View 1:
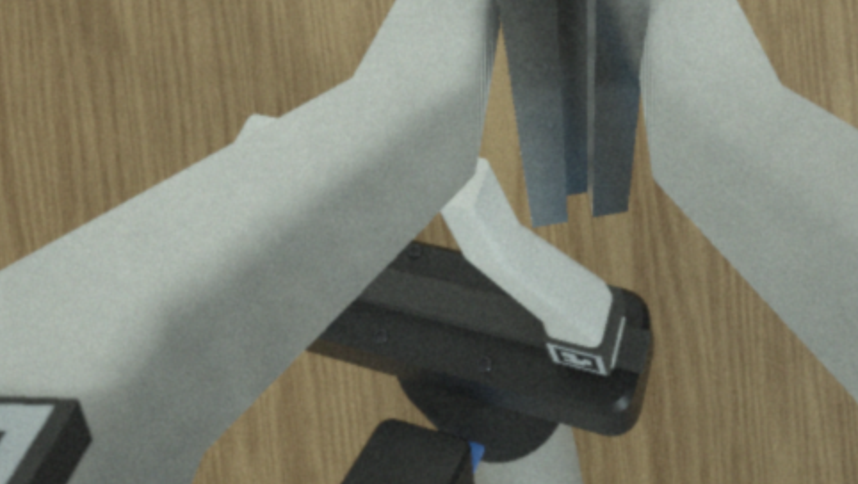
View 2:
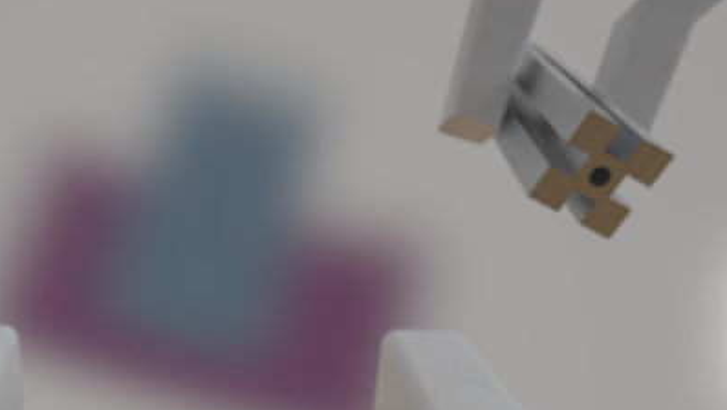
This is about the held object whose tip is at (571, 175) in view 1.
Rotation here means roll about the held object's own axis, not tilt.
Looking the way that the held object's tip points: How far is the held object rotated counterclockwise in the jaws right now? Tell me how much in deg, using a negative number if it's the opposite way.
+11
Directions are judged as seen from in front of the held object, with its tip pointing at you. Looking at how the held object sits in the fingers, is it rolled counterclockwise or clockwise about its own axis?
Clockwise
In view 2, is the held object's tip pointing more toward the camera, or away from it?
Toward
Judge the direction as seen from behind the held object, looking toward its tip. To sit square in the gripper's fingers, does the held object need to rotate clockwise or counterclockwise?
Clockwise
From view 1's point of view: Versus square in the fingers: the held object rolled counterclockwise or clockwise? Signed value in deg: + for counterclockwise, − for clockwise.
+11
